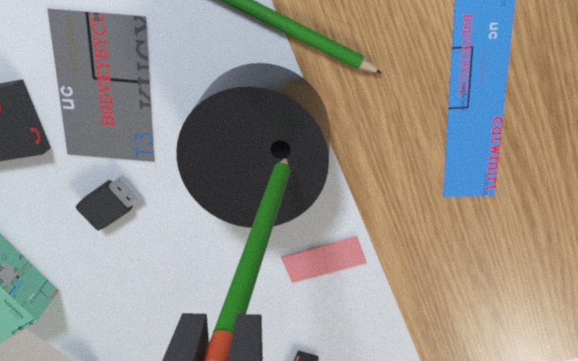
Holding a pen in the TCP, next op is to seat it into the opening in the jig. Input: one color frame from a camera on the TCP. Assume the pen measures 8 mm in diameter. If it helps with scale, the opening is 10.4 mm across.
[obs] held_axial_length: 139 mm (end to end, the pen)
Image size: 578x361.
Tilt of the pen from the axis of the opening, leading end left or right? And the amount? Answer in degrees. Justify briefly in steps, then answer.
Leading end at (286, 158)
50 mm back along its center line: (268, 210)
If it were straight, that would be at (276, 205)
The difference has a component of 7.3 px left
At about 2.42 px/mm, that's 7.3 / 2.42 = 3.0 mm
Its back end leans asin(3.0 / 50) = 3° that way, so its leading end points right
So: 3 degrees right

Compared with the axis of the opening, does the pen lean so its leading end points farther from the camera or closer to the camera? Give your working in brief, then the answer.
If it were straight, the pen would be seen about 23° from end-on
It's seen about 27° from end-on
Its back end leans 27 - 23 = 4° farther from the camera, so its leading end points closer to the camera
So: closer

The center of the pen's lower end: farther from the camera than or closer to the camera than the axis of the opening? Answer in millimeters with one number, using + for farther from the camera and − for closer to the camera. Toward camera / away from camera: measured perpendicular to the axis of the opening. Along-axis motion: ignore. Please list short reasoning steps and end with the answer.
Leading end at (286, 158), opening at (280, 149)
Gap along the axis ≈ 11.5 mm
Pushed straight in, it lands at (287, 149)
Its miss has a component of 1.9 px closer to the camera
Scale that way ≈ 1.82 px/mm
Offset = 1.9 / 1.82 = 1.0 mm
So: -1.0
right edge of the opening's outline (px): (290, 151)
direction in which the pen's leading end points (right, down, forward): [0.13, -0.51, 0.85]
